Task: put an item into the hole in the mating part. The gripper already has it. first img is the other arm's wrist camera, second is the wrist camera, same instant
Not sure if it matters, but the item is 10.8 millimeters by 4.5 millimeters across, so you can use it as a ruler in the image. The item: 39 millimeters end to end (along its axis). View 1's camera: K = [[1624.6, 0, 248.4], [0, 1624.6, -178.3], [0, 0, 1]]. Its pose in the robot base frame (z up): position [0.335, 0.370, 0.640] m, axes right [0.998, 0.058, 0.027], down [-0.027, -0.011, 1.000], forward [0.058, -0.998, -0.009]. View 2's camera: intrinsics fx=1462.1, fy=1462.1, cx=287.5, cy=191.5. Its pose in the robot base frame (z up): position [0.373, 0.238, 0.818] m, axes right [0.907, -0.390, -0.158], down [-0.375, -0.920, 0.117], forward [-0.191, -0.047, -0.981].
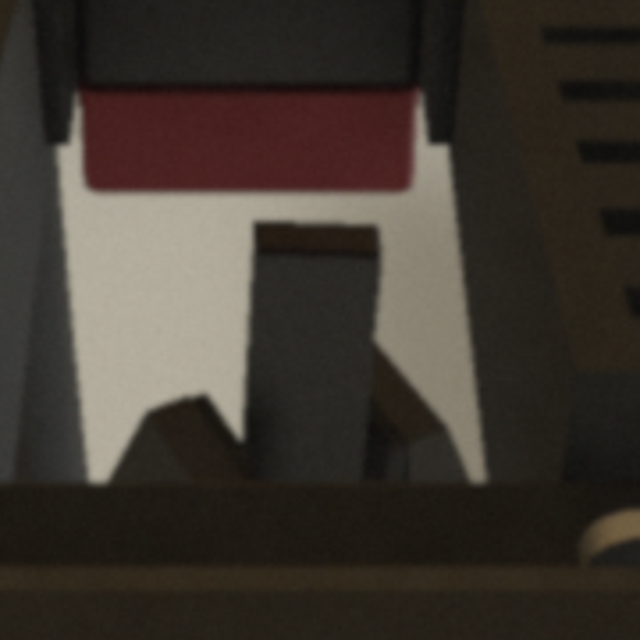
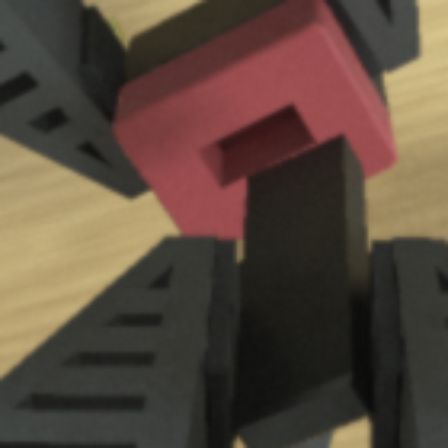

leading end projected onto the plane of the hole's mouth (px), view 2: (301, 119)
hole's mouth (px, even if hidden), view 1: (248, 123)
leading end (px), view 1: (317, 235)

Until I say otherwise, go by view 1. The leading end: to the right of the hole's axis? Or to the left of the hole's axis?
right
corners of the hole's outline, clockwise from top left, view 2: (196, 150), (292, 102), (317, 142), (221, 189)
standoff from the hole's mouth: 11 mm
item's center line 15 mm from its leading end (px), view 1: (307, 371)
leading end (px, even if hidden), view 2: (305, 169)

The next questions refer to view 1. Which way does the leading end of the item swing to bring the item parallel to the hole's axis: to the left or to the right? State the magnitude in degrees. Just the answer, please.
2.5° left

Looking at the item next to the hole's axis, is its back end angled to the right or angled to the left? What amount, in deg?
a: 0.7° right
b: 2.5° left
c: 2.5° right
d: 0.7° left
b
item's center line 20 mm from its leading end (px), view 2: (304, 283)
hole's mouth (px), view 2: (256, 146)
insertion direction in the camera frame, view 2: [-0.02, -0.50, 0.87]
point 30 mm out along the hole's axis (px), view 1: (248, 401)
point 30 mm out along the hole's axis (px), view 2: (258, 304)
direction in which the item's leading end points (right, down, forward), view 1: [0.04, -0.91, -0.42]

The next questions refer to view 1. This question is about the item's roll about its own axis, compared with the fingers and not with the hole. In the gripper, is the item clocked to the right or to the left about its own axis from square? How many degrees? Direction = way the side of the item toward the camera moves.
28.5° left
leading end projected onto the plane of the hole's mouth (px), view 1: (320, 127)
